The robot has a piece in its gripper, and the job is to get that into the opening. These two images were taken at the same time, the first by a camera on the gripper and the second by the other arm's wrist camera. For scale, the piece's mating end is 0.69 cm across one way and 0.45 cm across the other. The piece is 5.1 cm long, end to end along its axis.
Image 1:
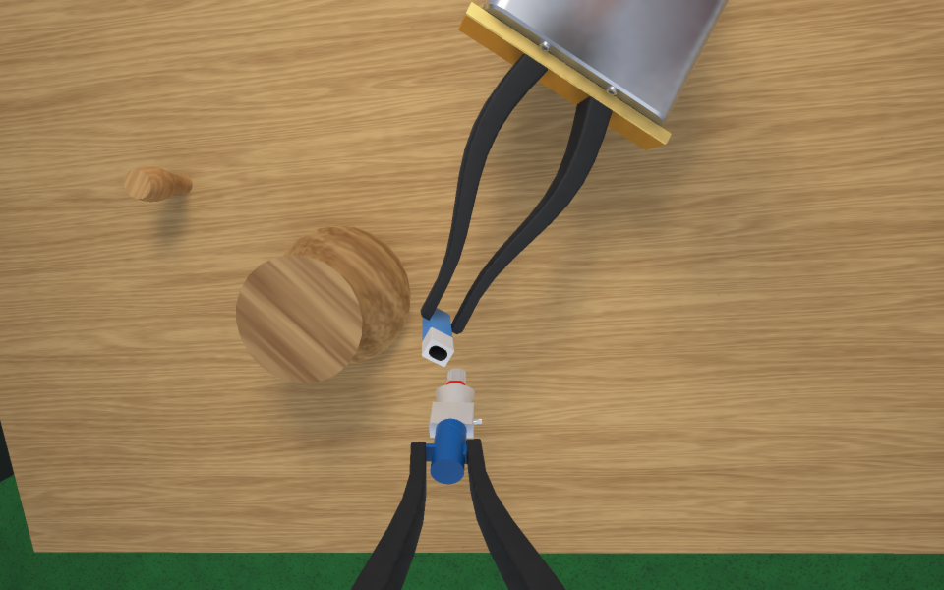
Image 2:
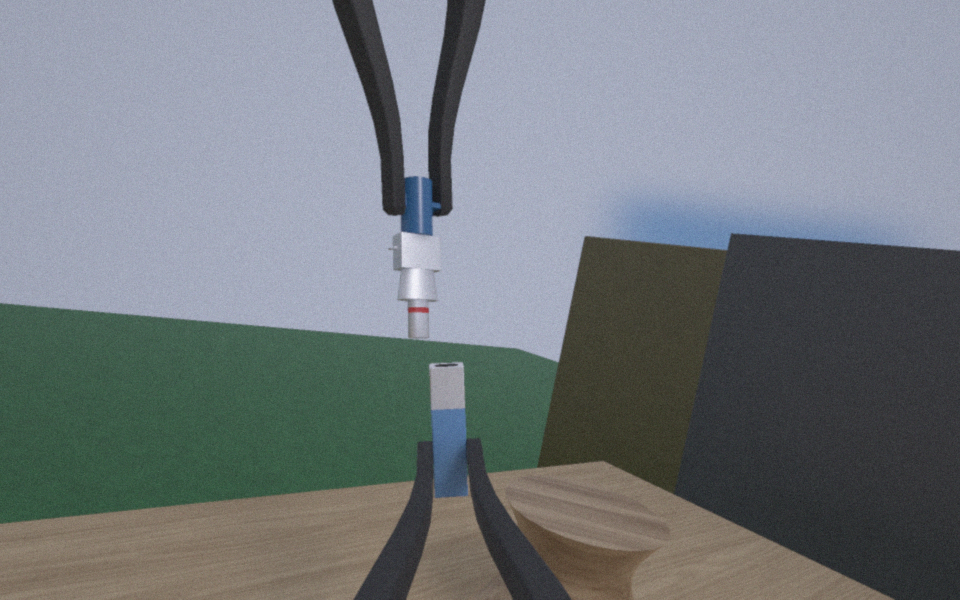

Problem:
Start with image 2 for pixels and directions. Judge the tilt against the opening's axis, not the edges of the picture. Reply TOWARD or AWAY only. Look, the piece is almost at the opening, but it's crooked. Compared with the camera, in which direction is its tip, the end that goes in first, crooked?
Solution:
TOWARD
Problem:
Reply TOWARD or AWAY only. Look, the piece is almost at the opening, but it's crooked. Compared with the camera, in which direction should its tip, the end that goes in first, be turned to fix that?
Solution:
AWAY
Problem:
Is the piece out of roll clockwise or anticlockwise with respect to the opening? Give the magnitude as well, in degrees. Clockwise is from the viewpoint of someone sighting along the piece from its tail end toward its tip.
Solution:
Anticlockwise, 31°
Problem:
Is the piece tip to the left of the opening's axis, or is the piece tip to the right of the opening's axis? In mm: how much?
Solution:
Left, 8.3 mm
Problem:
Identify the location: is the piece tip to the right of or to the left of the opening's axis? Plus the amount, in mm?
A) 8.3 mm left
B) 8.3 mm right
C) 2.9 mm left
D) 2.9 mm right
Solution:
A
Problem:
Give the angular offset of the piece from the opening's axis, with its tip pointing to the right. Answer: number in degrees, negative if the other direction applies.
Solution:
-1
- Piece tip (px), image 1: [457, 373]
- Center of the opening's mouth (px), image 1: [438, 353]
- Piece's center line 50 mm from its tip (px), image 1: [447, 469]
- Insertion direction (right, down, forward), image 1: [-0.08, -0.31, 0.95]
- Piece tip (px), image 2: [418, 338]
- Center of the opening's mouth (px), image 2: [446, 365]
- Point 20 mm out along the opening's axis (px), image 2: [443, 301]
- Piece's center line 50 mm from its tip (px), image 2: [415, 184]
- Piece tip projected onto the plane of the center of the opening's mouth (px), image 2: [419, 366]
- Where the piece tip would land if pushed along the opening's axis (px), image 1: [455, 363]
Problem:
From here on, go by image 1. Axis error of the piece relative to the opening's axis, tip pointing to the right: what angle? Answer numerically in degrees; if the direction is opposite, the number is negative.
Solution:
7
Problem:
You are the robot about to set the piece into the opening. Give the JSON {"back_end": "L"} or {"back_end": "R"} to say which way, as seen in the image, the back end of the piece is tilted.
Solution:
{"back_end": "L"}
